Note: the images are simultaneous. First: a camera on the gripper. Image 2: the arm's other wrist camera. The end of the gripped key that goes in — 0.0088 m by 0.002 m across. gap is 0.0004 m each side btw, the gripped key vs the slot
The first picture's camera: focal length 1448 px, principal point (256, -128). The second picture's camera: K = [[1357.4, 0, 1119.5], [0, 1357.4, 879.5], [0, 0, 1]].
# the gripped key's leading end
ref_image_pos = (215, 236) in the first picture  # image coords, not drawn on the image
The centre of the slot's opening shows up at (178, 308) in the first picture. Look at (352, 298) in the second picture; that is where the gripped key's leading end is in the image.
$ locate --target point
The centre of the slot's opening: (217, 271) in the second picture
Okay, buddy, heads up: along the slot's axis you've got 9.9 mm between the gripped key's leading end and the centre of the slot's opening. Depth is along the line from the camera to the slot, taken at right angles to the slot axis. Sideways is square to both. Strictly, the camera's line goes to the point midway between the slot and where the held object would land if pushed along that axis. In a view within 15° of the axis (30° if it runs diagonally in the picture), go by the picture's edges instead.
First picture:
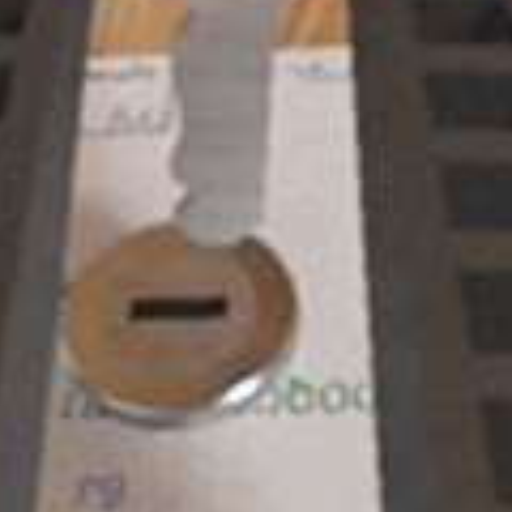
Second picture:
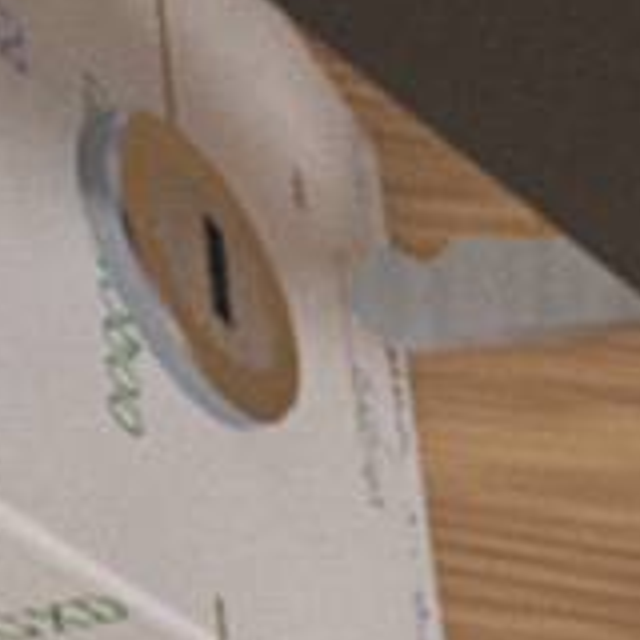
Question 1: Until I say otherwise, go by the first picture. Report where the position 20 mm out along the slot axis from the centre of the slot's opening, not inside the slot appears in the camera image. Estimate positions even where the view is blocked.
(147, 162)

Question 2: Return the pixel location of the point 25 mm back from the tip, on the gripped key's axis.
(219, 31)

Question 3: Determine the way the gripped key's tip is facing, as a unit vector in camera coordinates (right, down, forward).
[-0.03, 0.81, 0.58]

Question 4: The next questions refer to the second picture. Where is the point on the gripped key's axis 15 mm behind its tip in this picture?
(546, 282)

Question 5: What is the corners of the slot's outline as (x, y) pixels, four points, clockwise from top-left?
(201, 208), (223, 232), (234, 334), (212, 312)

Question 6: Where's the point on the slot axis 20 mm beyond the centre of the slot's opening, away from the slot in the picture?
(474, 221)

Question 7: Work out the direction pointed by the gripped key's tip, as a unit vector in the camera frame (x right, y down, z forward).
[-0.99, 0.10, -0.03]

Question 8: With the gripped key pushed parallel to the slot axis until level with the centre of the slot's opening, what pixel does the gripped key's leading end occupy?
(223, 324)

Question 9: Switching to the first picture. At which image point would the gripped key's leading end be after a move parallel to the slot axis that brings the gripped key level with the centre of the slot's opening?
(227, 306)

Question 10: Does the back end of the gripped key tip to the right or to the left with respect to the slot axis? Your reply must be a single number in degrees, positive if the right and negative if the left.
+8

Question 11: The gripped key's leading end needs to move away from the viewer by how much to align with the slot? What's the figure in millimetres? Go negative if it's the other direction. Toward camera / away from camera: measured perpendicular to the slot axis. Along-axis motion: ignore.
+1.0

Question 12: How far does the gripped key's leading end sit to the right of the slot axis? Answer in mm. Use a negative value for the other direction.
+4.6

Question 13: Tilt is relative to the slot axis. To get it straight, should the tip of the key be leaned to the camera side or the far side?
Lean it 2° to the camera side.
